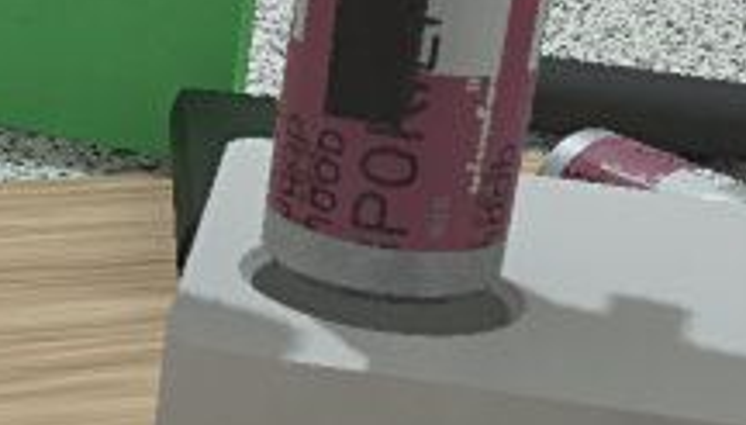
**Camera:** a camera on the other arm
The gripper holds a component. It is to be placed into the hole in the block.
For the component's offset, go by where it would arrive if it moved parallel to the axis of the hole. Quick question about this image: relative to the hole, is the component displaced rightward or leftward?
It's displaced leftward.
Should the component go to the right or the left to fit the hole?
It should go to the right.
